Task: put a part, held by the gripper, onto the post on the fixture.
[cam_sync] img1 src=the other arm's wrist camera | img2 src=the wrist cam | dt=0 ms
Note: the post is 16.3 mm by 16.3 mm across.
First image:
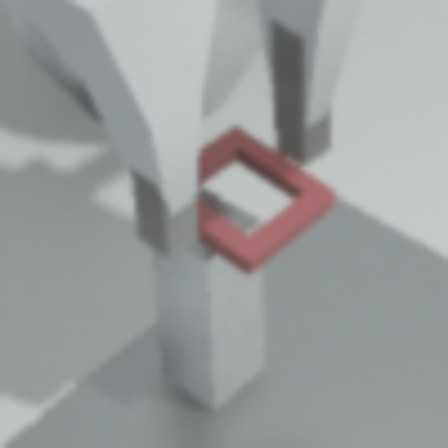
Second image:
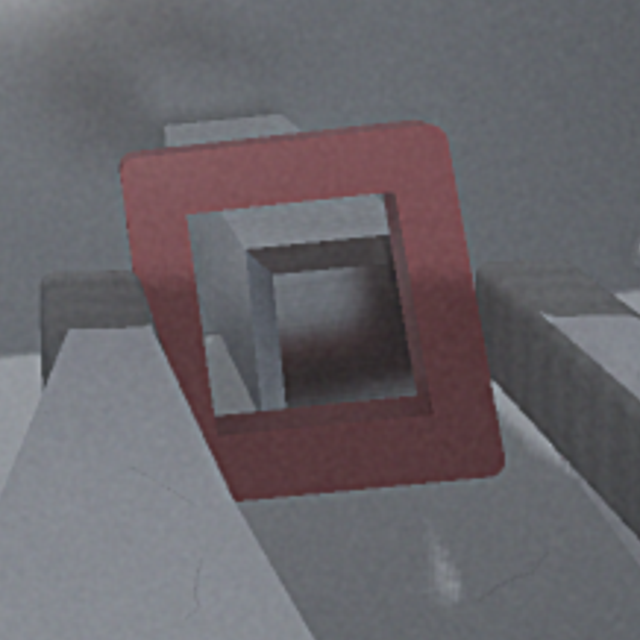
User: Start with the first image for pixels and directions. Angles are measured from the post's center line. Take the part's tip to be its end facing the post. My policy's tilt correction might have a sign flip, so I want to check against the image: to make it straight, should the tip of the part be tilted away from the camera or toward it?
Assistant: The tip should be tilted toward the camera.
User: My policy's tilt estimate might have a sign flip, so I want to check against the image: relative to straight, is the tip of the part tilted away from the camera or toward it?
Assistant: The tip is tilted away from the camera.
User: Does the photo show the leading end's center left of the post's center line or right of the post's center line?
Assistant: Right
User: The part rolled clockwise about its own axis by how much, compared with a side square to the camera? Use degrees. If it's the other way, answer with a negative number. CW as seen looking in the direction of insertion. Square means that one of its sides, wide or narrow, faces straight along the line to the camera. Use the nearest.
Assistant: +34
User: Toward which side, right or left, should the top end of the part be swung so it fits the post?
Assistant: left
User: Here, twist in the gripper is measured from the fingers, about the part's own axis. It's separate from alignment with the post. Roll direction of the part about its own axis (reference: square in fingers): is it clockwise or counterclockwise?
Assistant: Counterclockwise
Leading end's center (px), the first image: (240, 204)
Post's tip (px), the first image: (205, 216)
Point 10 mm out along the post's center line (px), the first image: (203, 180)
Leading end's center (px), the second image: (296, 298)
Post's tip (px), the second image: (346, 336)
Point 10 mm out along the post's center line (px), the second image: (387, 391)
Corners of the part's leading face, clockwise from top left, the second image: (116, 152), (428, 117), (488, 453), (160, 485)
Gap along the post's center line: 2.9 mm
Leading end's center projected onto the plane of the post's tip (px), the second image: (287, 285)
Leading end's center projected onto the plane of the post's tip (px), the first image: (240, 215)
